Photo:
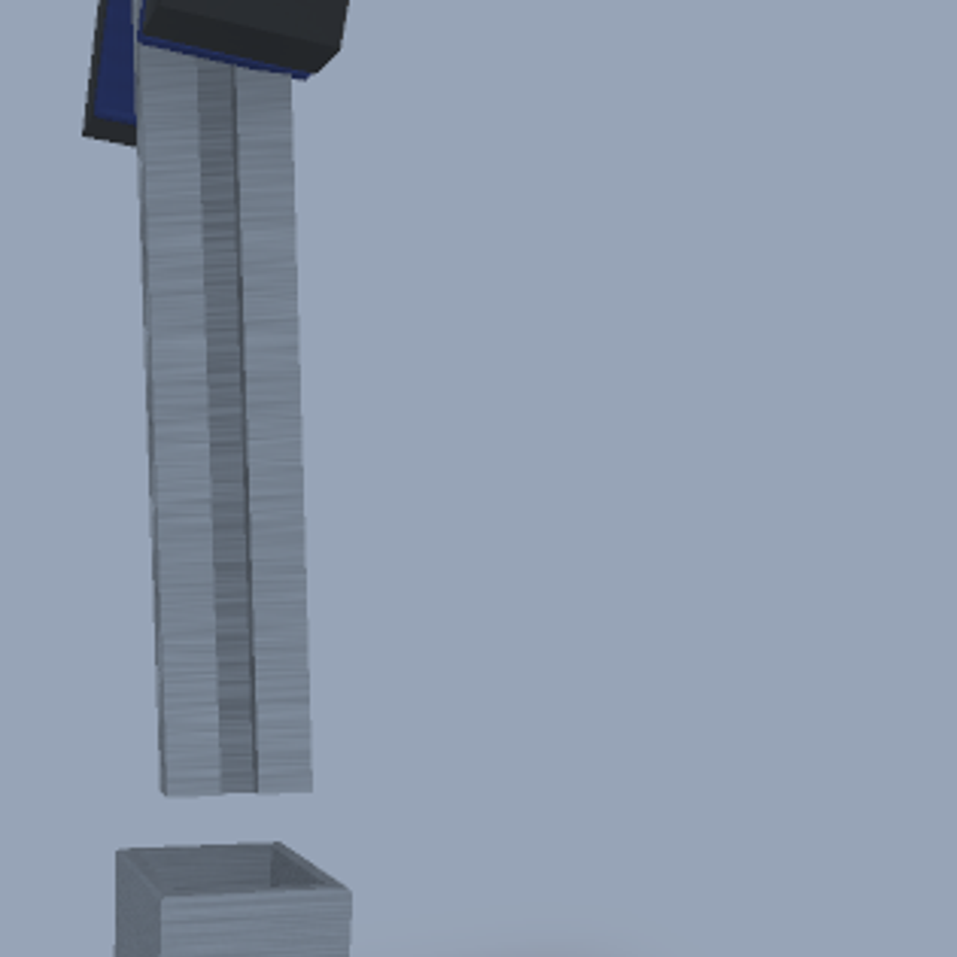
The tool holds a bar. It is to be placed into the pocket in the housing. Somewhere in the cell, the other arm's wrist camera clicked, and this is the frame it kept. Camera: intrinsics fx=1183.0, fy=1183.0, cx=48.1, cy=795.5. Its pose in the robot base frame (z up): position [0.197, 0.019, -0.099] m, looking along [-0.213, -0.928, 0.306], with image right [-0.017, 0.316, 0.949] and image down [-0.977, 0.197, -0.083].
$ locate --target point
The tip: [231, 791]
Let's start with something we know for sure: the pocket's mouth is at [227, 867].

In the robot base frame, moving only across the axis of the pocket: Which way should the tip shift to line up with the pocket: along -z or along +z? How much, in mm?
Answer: -z, 1.1 mm

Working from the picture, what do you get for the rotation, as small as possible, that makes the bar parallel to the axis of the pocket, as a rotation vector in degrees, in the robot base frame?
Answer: [0, 1, 10]

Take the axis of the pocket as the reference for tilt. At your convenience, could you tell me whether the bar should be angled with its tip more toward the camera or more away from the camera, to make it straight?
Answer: Away

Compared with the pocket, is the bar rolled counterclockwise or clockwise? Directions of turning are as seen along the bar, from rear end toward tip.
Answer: clockwise

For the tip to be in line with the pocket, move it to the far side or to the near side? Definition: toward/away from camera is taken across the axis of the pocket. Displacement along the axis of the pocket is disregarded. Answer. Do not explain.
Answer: near side

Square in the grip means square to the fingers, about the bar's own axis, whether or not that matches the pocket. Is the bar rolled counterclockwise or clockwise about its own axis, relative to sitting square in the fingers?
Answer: clockwise

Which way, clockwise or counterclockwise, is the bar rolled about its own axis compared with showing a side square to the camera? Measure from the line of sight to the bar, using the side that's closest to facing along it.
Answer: counterclockwise

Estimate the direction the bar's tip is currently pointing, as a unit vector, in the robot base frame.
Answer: [-0.99, 0.17, -0.03]

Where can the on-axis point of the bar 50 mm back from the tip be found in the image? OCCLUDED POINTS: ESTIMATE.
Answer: [216, 330]

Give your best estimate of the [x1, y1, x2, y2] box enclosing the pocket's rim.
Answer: [137, 846, 326, 891]

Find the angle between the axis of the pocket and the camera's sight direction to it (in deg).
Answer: 75°

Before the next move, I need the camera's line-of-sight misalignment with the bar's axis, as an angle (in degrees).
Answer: 87°

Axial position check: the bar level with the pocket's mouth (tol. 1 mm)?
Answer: no

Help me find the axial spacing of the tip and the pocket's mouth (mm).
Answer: 8.0 mm

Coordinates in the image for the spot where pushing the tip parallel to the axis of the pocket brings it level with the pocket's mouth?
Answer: [229, 862]

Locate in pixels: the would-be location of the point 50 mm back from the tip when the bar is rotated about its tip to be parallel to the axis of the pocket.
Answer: [248, 309]
